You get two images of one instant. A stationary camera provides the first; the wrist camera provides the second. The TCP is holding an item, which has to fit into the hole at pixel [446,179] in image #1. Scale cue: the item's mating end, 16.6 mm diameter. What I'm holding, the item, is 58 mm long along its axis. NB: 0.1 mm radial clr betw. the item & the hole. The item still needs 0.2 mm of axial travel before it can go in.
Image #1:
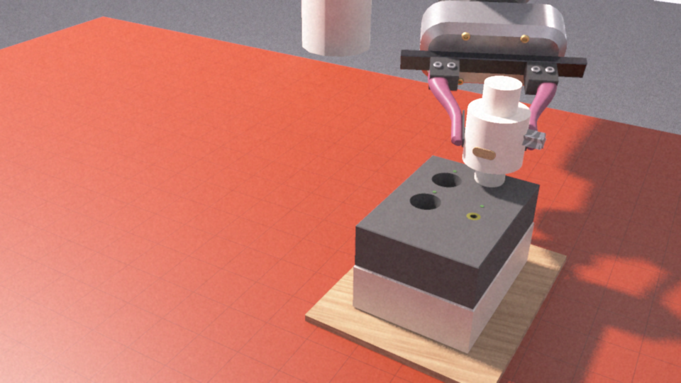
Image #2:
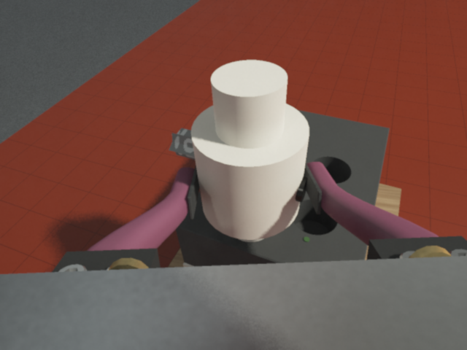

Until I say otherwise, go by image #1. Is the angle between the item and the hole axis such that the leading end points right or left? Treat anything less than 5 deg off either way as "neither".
neither
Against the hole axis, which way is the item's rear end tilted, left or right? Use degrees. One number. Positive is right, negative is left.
0
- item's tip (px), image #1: x=489, y=180
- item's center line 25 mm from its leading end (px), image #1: x=495, y=140
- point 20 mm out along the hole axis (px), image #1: x=449, y=148
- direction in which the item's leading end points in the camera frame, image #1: [-0.01, 0.85, 0.52]
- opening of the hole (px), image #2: x=314, y=216
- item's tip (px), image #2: x=250, y=224
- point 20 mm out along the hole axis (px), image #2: x=322, y=177
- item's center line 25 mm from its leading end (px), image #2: x=250, y=174
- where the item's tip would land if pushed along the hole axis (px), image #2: x=250, y=224
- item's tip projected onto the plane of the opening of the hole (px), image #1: x=489, y=180
